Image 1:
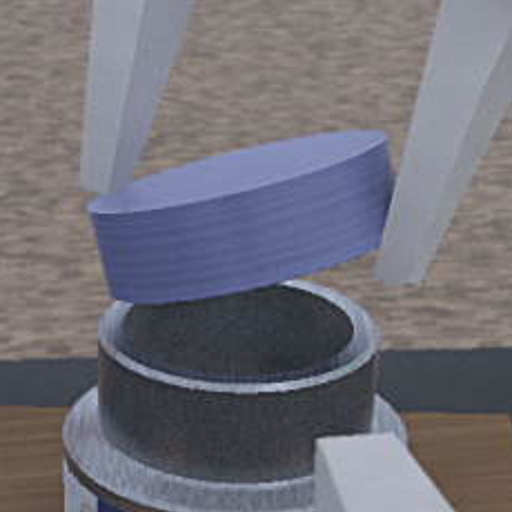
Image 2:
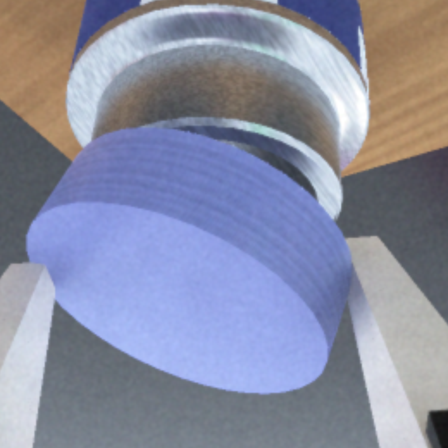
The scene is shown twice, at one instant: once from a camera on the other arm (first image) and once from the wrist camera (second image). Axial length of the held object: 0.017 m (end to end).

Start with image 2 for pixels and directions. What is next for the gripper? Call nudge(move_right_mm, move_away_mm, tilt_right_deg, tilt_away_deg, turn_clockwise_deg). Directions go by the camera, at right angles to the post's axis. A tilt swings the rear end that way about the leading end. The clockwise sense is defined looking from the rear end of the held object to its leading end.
nudge(0.5, 6.4, 18, 1, 0)
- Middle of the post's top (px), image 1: (237, 324)
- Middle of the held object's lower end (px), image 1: (255, 257)
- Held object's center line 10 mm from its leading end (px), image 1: (243, 205)
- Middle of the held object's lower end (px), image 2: (207, 237)
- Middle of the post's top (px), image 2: (212, 207)
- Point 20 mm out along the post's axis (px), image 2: (206, 294)
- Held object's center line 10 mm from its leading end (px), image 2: (187, 279)
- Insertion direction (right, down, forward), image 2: [0.03, -0.83, 0.56]
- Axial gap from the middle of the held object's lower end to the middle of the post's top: 11.2 mm
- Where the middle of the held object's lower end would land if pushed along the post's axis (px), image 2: (211, 189)
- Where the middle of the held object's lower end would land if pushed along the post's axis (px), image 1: (253, 312)
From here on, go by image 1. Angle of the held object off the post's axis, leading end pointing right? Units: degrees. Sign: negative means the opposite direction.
15
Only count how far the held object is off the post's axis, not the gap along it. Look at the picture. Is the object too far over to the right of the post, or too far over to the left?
right
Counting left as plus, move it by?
2.8 mm
